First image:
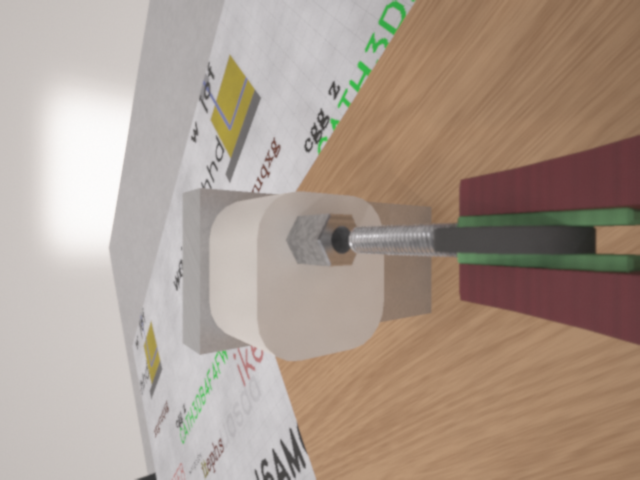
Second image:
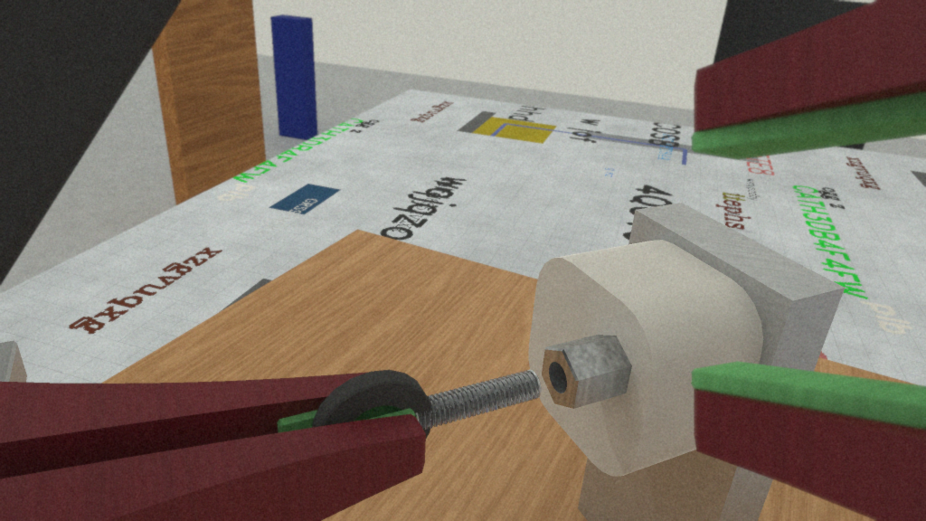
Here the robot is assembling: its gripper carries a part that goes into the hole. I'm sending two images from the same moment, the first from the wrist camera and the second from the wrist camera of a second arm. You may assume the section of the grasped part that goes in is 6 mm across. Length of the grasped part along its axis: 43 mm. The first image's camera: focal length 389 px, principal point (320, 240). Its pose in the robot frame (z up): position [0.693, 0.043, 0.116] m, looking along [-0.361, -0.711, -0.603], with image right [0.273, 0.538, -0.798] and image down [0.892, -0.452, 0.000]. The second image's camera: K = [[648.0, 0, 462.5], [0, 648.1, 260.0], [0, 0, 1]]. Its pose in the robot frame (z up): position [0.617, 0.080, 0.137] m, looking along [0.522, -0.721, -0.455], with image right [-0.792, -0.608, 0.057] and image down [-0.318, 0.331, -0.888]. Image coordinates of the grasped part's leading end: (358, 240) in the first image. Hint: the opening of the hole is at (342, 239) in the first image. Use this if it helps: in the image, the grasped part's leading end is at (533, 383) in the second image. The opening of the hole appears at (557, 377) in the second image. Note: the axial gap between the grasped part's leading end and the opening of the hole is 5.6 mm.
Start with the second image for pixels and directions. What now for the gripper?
It's lined up and straight, so slide it straight in.
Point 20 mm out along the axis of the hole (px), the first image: (411, 239)
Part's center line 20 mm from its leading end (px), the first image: (436, 240)
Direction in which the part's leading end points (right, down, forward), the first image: [-0.60, 0.00, 0.80]
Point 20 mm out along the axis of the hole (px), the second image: (468, 401)
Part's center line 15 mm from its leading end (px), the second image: (465, 402)
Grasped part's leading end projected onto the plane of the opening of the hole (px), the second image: (557, 377)
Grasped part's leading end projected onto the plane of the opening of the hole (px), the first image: (342, 240)
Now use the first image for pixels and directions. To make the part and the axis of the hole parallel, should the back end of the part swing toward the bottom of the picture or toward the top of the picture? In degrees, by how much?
0 deg
